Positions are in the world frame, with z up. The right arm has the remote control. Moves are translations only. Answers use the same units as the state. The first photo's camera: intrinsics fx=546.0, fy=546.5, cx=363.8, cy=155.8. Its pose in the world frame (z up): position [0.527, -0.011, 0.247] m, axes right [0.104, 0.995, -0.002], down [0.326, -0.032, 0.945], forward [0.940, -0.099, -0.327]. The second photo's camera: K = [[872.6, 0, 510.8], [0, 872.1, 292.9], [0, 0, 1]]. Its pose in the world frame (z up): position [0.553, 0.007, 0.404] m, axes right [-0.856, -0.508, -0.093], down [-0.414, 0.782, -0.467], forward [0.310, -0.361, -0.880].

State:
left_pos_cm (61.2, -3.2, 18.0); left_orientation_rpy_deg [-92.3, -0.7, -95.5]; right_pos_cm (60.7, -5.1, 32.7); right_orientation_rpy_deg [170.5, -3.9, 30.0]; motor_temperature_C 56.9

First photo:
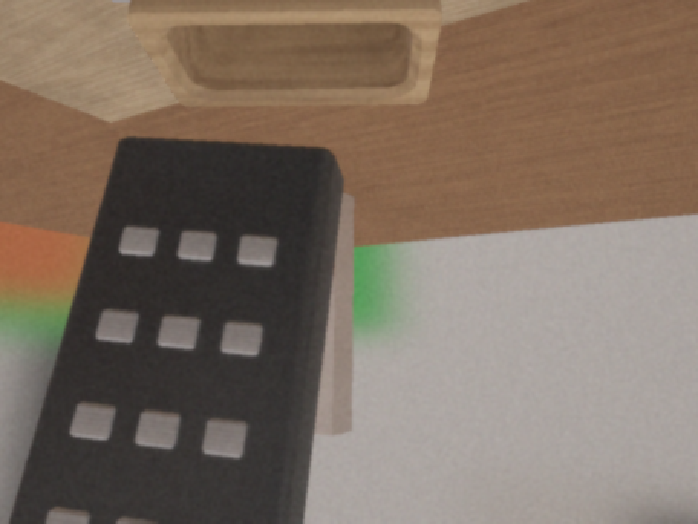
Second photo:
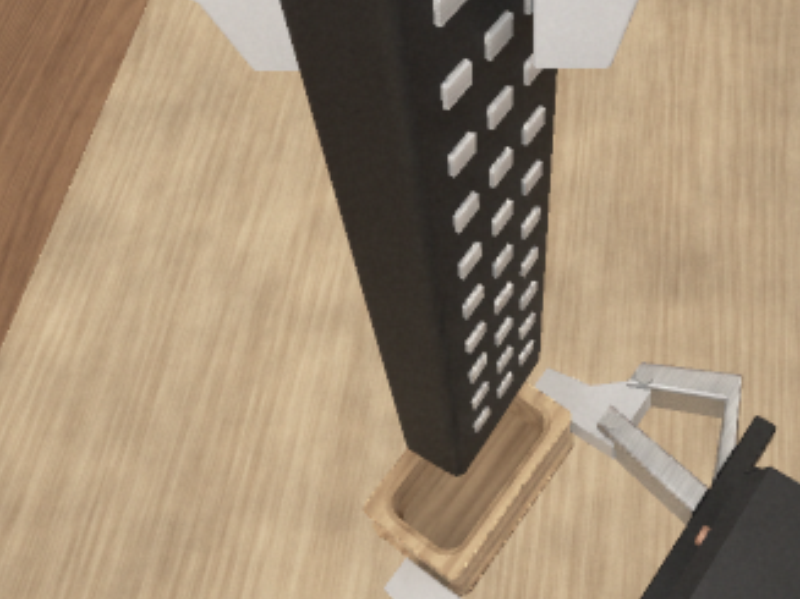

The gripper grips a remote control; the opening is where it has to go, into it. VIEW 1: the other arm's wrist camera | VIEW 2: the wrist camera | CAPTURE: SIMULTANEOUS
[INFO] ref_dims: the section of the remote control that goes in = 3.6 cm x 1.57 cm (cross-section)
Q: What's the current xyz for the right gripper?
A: (60.7, -5.1, 32.7)

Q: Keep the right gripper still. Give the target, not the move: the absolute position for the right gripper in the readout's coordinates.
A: (60.7, -5.1, 32.7)

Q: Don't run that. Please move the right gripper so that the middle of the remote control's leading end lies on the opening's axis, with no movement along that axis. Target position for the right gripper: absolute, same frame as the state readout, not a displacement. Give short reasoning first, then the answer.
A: Now at (60.7, -5.1, 32.7)
Move by (-0.3, 1.0, -0.1)
x: 60.7 - 0.3 = 60.4
y: -5.1 + 1.0 = -4.1
z: 32.7 - 0.1 = 32.6
Answer: (60.4, -4.1, 32.6)
